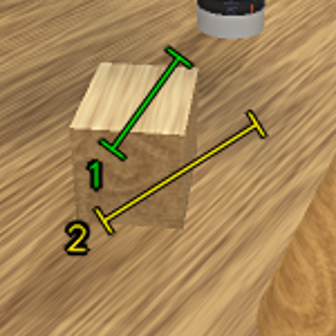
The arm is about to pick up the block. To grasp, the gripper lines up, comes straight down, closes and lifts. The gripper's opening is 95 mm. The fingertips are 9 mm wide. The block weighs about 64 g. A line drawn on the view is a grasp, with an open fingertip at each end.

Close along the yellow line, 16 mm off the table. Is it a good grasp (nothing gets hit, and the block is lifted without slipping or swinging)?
No.
